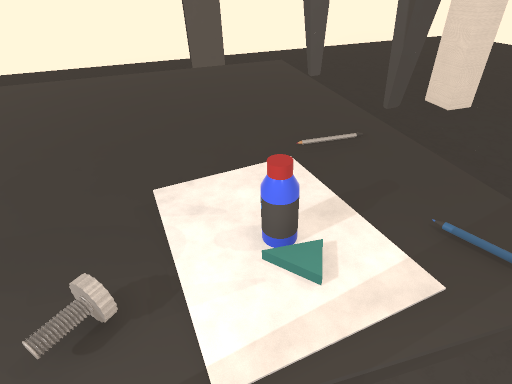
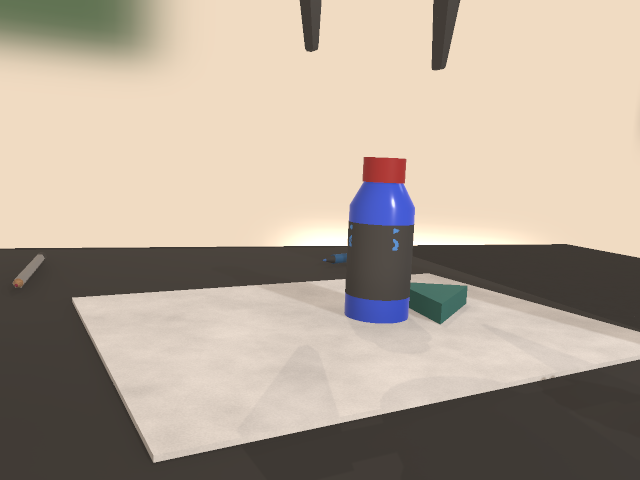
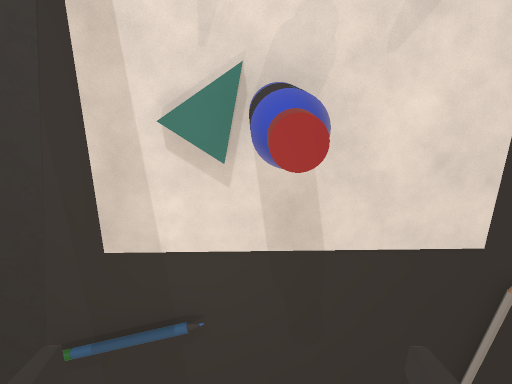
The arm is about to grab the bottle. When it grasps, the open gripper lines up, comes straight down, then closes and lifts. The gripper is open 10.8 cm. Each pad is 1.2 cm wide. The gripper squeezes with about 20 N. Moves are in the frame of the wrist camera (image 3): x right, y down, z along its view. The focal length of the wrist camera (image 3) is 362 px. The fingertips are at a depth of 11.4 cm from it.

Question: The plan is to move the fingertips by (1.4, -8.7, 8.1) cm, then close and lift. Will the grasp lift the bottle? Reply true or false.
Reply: true

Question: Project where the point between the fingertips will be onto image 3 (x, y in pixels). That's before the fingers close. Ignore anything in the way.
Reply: (271, 128)

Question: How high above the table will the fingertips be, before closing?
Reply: 7.3 cm

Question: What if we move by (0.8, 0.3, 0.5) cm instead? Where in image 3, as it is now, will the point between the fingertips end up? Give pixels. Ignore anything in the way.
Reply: (262, 361)

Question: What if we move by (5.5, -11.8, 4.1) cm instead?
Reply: (372, 38)

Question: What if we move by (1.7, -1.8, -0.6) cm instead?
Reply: (294, 305)

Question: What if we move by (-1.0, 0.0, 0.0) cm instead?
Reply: (205, 358)

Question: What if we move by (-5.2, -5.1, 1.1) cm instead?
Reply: (88, 195)

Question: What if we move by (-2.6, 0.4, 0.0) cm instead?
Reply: (156, 372)

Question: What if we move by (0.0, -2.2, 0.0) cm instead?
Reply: (238, 288)
